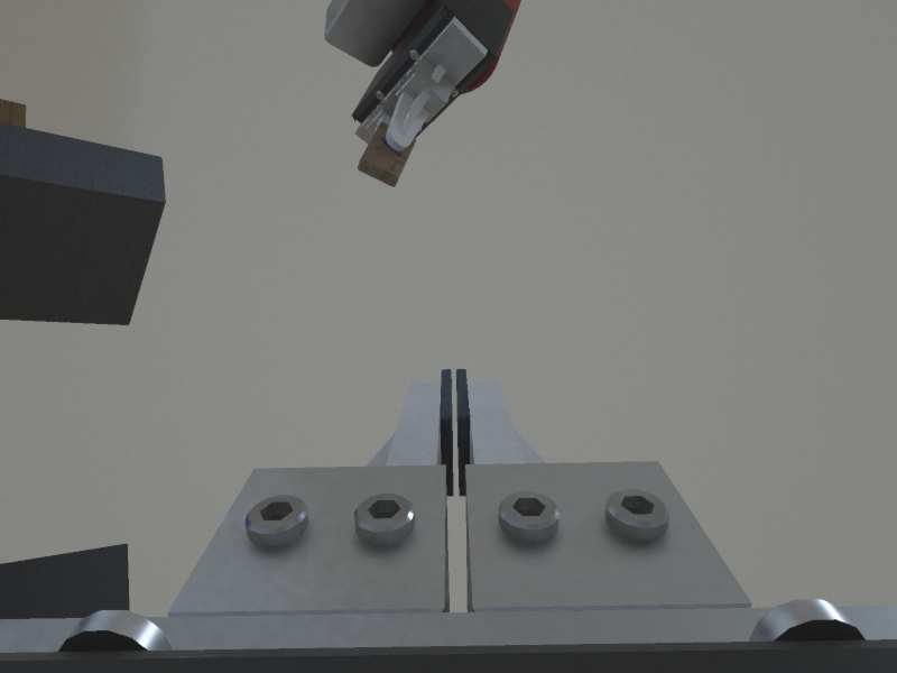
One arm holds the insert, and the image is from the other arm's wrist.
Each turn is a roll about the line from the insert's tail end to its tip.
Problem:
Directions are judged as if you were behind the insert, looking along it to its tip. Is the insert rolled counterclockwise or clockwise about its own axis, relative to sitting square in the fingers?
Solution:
clockwise

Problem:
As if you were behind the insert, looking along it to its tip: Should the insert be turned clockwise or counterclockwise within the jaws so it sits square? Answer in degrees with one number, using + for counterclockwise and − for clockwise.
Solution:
18

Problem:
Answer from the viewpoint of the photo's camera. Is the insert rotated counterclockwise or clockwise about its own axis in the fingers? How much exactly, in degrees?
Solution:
18 degrees counterclockwise
